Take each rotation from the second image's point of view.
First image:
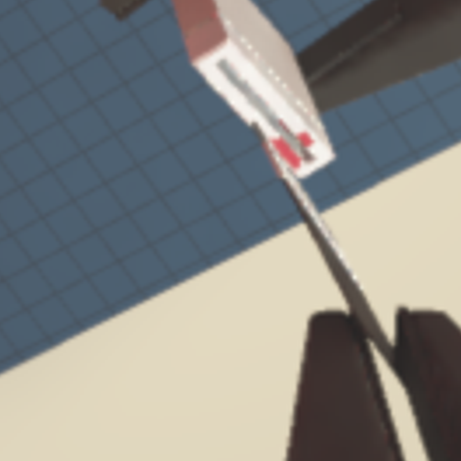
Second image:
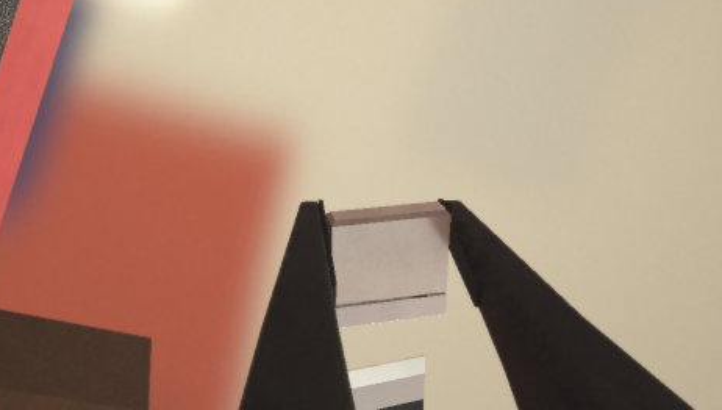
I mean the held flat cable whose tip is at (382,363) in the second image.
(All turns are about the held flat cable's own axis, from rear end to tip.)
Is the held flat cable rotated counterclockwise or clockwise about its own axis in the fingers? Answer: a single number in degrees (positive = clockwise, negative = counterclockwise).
30
